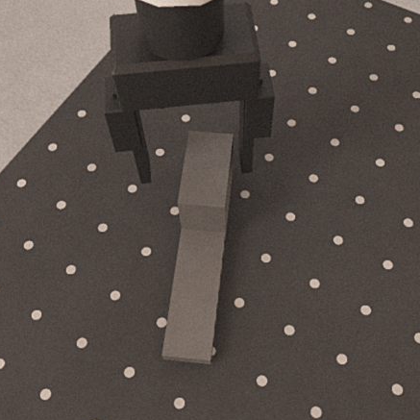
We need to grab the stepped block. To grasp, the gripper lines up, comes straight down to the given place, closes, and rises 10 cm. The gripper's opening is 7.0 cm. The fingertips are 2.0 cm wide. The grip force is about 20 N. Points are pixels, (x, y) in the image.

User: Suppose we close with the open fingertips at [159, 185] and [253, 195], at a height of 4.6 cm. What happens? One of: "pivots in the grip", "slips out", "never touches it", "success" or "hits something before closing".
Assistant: success
